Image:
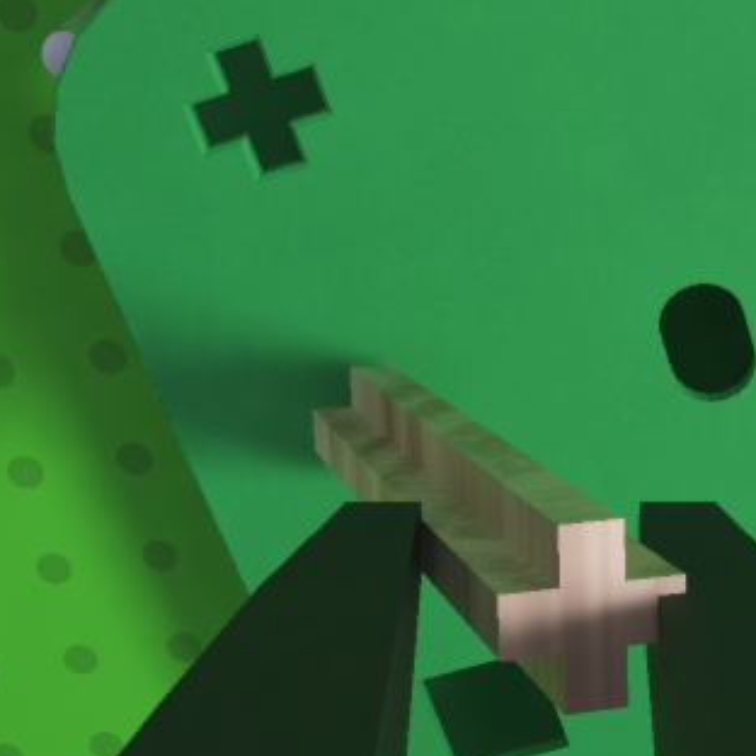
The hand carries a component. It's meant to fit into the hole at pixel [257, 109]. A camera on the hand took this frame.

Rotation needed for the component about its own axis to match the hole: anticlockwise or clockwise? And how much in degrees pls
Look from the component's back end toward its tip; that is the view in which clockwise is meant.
17.7° anticlockwise
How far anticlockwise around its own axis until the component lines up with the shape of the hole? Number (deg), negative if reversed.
17.7
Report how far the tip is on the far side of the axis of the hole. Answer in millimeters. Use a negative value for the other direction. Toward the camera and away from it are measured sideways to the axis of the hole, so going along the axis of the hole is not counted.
28.9
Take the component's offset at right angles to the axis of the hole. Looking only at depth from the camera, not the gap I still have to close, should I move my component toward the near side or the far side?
Toward the near side.
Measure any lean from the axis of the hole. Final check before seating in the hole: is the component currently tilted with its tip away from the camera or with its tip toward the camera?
It is tilted with its tip 19.7° away from the camera.
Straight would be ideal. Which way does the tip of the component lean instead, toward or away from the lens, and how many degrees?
Away from the lens, 19.7°
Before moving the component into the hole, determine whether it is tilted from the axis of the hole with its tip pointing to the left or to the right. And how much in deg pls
9.7° left
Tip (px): (373, 425)
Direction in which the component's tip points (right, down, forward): [-0.27, -0.17, 0.95]
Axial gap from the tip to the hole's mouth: 3.6 mm
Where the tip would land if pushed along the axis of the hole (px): (375, 411)
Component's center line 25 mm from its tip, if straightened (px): (352, 533)
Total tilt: 21.9°
